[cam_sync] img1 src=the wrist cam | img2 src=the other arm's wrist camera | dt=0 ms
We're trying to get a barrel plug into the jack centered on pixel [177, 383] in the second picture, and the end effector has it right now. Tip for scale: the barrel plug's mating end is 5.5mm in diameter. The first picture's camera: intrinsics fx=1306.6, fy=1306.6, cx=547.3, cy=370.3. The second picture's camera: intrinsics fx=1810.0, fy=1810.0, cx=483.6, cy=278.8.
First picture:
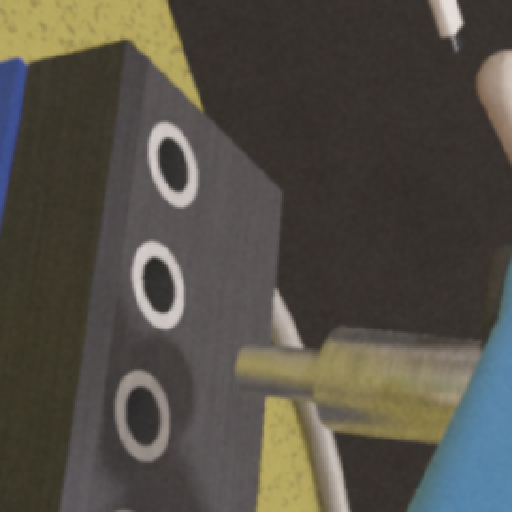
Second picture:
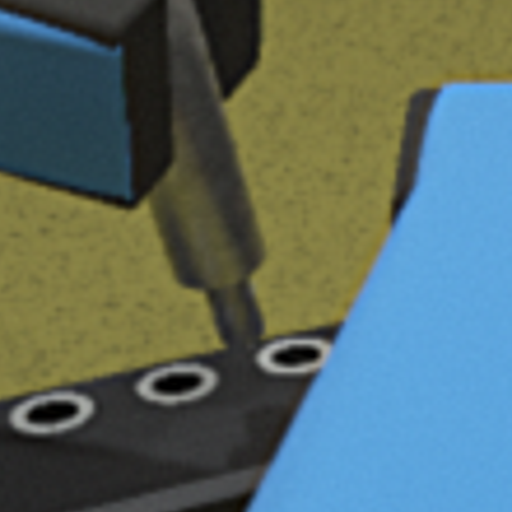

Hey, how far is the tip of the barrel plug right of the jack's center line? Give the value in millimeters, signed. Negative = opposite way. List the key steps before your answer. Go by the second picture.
Tip at (244, 339), jack at (177, 383)
Gap along the axis ≈ 6.8 mm
Pushed straight in, it lands at (250, 392)
Its miss has a component of 71.5 px right
Scale that way ≈ 8.72 px/mm
Offset = 71.5 / 8.72 = 8.2 mm
So: +8.2

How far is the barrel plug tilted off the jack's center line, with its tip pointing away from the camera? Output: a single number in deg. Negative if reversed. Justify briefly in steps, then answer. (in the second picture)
If it were straight, the barrel plug would be seen about 65° from end-on
It's seen about 55° from end-on
Its rear end leans 65 - 55 = 10° towards the camera, so its tip points away from the camera
So: +10

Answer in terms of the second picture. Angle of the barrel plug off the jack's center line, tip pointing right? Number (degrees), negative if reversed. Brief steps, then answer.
Tip at (244, 339)
20 mm back along its center line: (197, 193)
If it were straight, that would be at (226, 174)
The difference has a component of 31.5 px left
At about 9.32 px/mm, that's 31.5 / 9.32 = 3.4 mm
Its rear end leans asin(3.4 / 20) = 10° that way, so its tip points right
So: +10

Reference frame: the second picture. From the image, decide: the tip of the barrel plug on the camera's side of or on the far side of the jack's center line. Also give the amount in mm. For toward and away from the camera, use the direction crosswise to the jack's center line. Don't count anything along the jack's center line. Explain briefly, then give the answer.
The second picture: tip at (244, 339), jack at (177, 383)
The first picture: tip at (241, 367), jack at (143, 416)
Let g be the gap along the axis, d the offset away from the second picture's camera, and s the offset to the right in the second picture
s ≈ 8.2 mm
In the second picture it looks 4.0 mm out along the axis: 0.89 g + 0.45 d - 0.01 s = 4.0
In the first picture it looks 10.5 mm out along the axis: 0.83 g - 0.44 d + 0.35 s = 10.5
Solving: g = 6.8 mm, d = -4.4 mm
So: 4.4 mm to the camera's side
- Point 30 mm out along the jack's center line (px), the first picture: (417, 377)
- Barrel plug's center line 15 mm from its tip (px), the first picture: (373, 382)
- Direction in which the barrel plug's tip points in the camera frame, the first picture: [-0.96, -0.10, 0.25]
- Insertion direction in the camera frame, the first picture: [-0.95, 0.13, 0.28]
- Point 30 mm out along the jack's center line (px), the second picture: (146, 141)
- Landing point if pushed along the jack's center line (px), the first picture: (184, 375)
